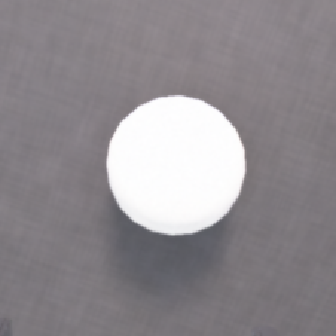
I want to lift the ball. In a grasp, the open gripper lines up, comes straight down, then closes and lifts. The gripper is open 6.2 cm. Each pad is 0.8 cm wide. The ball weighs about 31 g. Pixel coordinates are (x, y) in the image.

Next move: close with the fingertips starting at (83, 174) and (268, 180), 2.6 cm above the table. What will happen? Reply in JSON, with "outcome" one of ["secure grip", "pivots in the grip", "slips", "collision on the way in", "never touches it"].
{"outcome": "secure grip"}
